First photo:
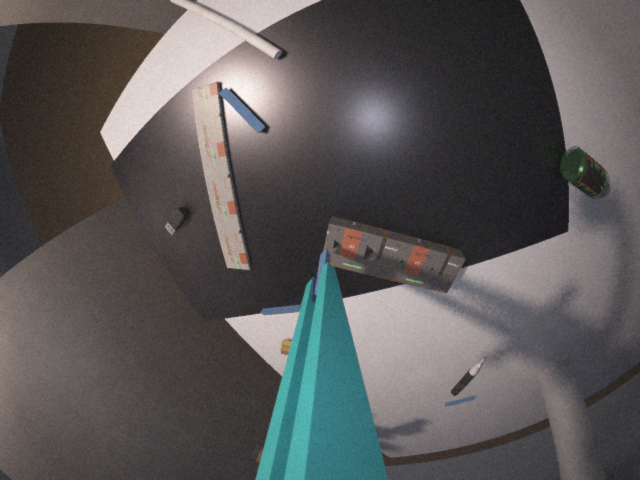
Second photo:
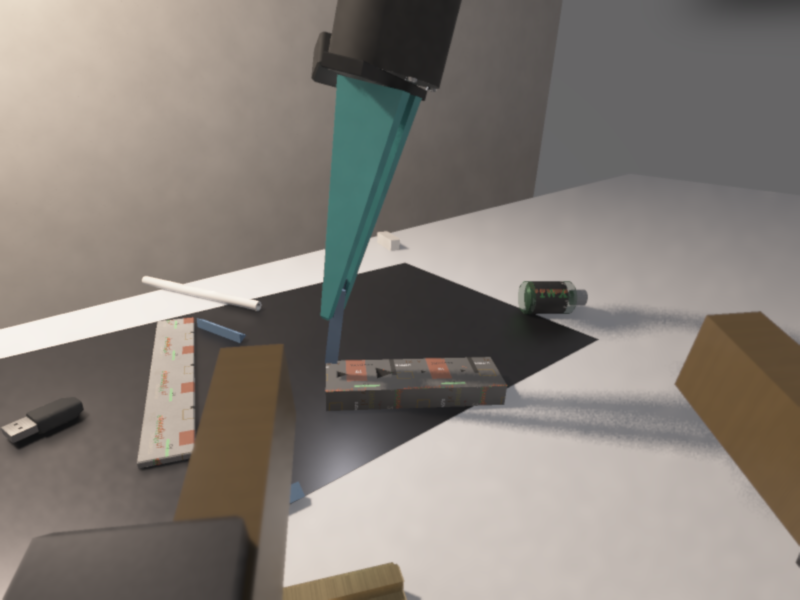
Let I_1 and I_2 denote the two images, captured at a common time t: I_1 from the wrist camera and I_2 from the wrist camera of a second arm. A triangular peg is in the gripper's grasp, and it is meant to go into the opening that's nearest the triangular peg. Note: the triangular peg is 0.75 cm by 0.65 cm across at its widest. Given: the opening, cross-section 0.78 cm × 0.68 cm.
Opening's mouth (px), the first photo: (336, 245)
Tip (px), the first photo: (326, 252)
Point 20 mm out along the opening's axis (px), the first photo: (332, 259)
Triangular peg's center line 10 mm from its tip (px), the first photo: (325, 259)
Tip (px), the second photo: (330, 362)
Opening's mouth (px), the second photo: (341, 373)
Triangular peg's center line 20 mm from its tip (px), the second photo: (334, 331)
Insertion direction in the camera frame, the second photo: [-0.04, 0.92, 0.40]
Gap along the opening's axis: 9.9 mm
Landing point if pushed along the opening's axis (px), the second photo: (331, 376)
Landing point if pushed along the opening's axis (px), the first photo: (328, 246)
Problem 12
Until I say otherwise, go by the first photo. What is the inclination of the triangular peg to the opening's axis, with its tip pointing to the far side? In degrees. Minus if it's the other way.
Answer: 4
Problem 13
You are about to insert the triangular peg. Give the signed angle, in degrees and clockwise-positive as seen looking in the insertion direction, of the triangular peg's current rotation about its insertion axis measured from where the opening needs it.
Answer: +27°
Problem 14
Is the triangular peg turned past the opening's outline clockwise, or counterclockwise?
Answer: clockwise
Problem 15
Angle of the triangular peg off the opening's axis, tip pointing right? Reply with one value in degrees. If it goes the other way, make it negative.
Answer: -6
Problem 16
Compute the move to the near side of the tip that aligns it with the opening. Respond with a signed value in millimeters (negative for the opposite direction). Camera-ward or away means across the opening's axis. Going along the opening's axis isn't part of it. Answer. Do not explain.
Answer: 2.9
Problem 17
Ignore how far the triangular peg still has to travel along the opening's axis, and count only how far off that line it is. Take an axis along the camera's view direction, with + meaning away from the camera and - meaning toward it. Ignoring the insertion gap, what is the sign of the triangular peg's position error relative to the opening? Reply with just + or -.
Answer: +
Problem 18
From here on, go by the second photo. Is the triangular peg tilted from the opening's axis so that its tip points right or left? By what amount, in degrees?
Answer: Left, 7 degrees
